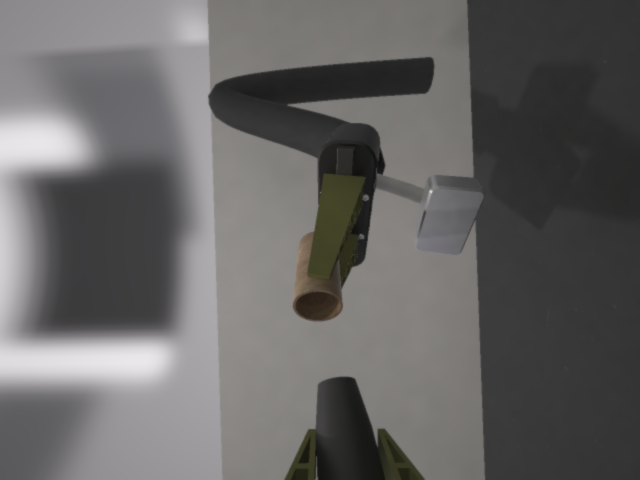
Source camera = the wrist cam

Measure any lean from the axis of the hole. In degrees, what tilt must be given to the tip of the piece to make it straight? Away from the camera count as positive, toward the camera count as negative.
+7°

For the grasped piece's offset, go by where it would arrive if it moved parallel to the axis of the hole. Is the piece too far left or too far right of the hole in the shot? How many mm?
Right, 7.7 mm

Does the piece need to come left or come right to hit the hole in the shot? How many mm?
Left, 7.7 mm

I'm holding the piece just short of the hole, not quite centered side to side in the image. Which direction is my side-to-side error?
Rightward.

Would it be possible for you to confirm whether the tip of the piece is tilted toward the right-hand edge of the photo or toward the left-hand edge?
It is tilted toward the left-hand edge.

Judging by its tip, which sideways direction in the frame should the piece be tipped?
Right

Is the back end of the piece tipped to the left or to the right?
right

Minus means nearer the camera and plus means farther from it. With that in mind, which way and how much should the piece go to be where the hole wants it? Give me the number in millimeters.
-13.0 mm
